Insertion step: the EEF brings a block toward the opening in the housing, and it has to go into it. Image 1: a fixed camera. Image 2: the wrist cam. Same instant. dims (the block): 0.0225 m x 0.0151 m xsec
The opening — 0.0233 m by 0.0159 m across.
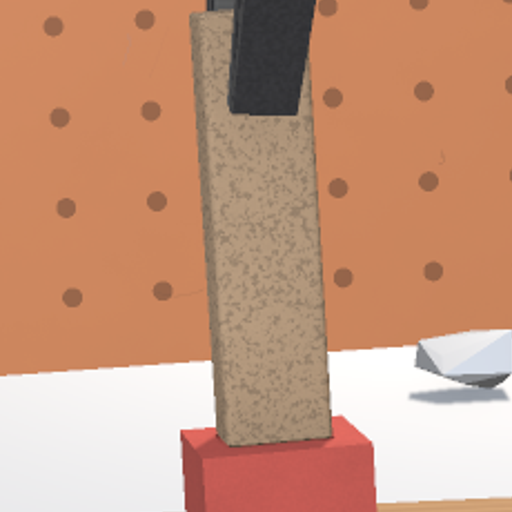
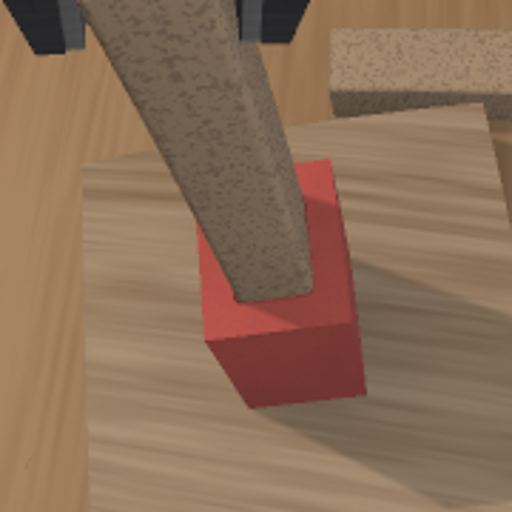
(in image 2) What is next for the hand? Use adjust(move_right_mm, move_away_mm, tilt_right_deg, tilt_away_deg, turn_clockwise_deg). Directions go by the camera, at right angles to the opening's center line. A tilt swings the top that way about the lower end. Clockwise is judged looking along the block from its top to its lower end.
adjust(-0.2, 0.1, 0, 0, 0)
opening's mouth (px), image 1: [274, 436]
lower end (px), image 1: [274, 435]
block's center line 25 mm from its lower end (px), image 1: [266, 319]
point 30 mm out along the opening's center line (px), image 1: [265, 296]
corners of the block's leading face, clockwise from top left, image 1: [217, 433], [316, 424], [331, 438], [230, 447]
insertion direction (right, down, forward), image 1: [0.07, 0.99, 0.11]
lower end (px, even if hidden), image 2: [270, 246]
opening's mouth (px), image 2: [269, 246]
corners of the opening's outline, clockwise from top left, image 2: [224, 200], [303, 188], [316, 295], [233, 306]
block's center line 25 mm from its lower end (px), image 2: [246, 183]
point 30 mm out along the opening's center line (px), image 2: [239, 169]
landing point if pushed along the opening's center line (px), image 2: [270, 246]
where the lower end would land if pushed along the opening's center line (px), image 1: [274, 436]
